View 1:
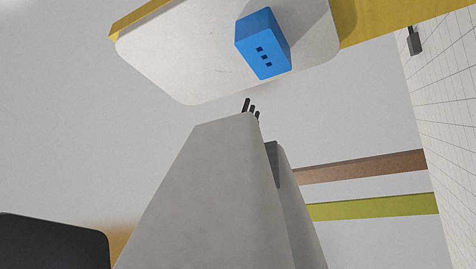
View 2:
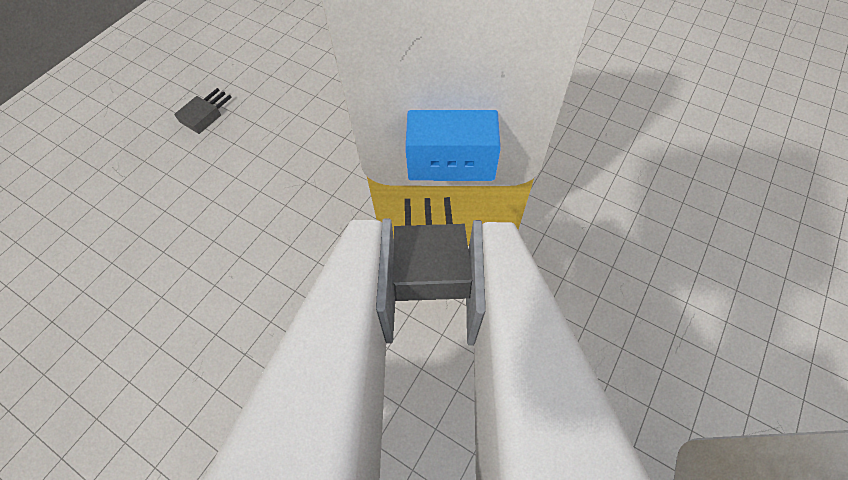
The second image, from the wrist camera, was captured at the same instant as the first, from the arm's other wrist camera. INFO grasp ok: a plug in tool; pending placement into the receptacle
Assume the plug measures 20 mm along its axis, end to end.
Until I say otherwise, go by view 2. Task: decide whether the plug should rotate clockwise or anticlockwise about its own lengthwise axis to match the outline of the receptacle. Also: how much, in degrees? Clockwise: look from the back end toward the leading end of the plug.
Anticlockwise, 1.2°

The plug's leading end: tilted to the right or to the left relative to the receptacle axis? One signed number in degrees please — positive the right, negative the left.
-3.9

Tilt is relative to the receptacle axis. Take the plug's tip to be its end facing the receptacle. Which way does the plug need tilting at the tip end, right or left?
Right

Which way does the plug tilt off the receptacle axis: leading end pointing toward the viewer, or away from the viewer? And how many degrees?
Away, 14.6°

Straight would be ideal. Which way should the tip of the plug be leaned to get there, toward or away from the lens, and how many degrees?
Toward the lens, 14.6°

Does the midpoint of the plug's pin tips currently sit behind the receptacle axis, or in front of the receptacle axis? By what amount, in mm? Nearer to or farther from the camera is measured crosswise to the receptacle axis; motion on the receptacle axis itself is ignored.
In front, 6.3 mm

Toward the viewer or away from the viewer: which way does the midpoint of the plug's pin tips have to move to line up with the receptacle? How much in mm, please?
Away, 6.3 mm

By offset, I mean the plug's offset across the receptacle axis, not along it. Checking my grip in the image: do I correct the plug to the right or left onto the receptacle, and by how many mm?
Right, 4.7 mm

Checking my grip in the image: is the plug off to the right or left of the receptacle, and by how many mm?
Left, 4.7 mm
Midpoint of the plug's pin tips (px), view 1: (253, 105)
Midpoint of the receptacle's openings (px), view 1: (264, 57)
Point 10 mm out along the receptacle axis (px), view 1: (265, 83)
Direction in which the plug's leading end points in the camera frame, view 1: [0.28, -0.87, 0.40]
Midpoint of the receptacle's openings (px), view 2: (452, 164)
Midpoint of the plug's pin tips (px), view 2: (427, 200)
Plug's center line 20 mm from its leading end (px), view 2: (433, 289)
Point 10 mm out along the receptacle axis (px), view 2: (452, 205)
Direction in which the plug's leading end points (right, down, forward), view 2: [-0.04, -0.73, 0.69]
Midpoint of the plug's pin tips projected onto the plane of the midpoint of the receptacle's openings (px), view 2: (428, 143)
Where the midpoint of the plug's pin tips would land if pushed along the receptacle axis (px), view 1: (253, 73)
